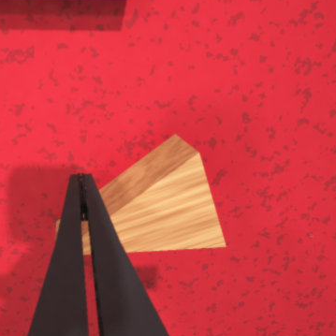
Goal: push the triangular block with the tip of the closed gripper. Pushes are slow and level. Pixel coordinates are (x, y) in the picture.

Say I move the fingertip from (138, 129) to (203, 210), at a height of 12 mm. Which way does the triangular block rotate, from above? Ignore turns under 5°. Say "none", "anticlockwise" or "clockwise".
clockwise
